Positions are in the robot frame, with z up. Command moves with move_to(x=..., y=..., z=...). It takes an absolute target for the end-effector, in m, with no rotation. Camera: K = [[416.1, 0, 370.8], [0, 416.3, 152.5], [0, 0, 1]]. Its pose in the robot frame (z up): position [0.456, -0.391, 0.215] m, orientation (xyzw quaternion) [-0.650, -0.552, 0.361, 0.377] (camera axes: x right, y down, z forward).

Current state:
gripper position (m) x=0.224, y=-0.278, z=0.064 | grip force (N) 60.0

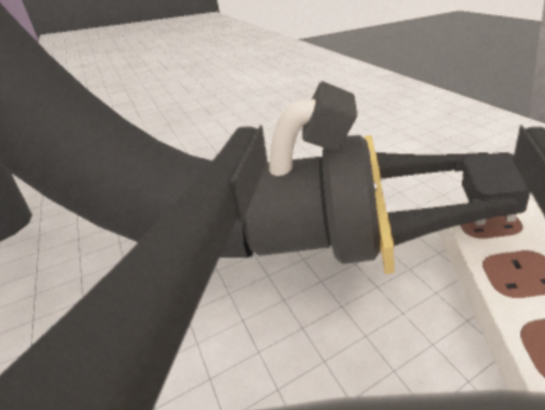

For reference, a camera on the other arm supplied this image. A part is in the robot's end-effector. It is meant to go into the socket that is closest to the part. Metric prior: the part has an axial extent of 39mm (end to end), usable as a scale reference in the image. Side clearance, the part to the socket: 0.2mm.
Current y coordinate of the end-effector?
-0.278
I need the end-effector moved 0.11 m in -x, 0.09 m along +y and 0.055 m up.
move_to(x=0.114, y=-0.188, z=0.119)
